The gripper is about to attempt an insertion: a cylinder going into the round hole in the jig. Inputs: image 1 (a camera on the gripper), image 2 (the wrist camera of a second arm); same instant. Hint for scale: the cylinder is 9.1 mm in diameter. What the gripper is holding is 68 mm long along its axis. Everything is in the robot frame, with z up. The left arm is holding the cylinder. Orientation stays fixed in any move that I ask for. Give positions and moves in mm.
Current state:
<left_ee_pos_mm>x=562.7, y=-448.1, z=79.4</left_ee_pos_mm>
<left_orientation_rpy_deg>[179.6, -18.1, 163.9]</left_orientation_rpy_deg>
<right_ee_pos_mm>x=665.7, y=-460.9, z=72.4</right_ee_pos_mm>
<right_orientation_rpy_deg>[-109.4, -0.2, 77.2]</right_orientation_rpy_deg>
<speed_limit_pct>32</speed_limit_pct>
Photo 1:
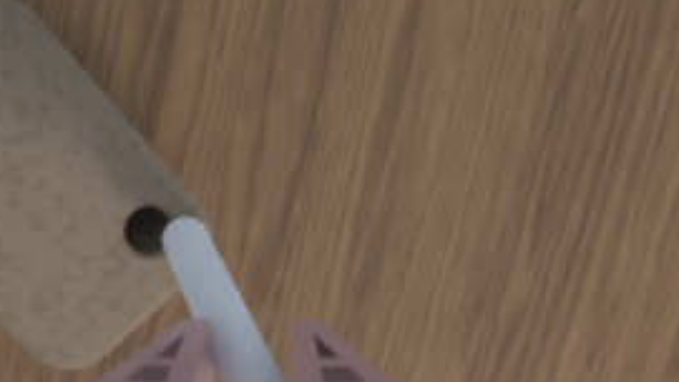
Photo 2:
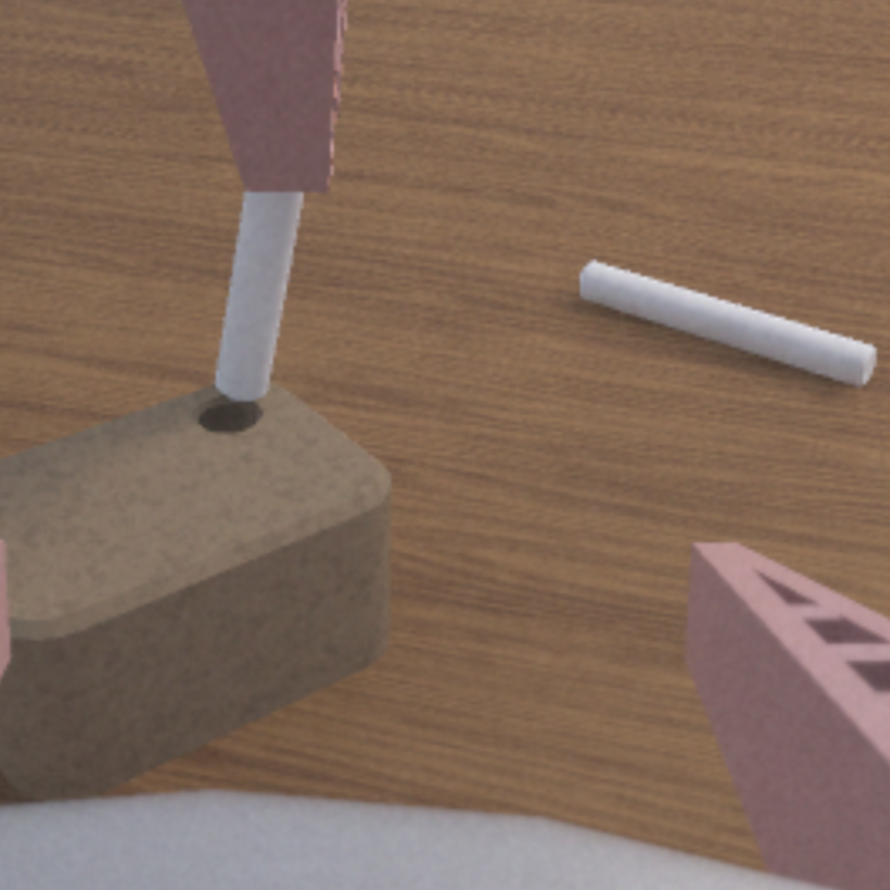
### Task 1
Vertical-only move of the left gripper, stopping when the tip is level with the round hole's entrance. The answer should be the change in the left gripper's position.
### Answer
x=0.0, y=0.0, z=-0.9

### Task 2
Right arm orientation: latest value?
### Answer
[-109.4, -0.2, 77.2]

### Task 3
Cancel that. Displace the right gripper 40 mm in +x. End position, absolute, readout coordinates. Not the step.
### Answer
x=705.7, y=-460.9, z=72.4
